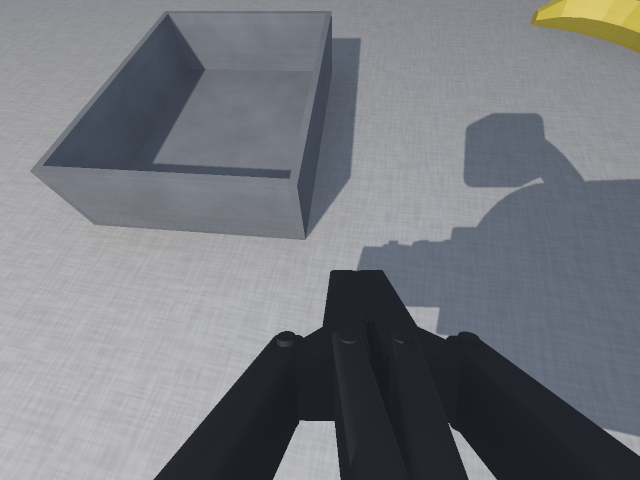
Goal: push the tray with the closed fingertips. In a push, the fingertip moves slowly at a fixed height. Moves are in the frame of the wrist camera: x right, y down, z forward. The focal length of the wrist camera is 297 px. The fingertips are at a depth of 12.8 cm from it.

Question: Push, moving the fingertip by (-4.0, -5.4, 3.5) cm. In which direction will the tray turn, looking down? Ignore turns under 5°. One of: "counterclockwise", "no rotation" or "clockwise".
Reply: no rotation

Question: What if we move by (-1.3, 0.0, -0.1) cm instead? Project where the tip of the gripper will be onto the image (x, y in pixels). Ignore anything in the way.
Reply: (325, 290)
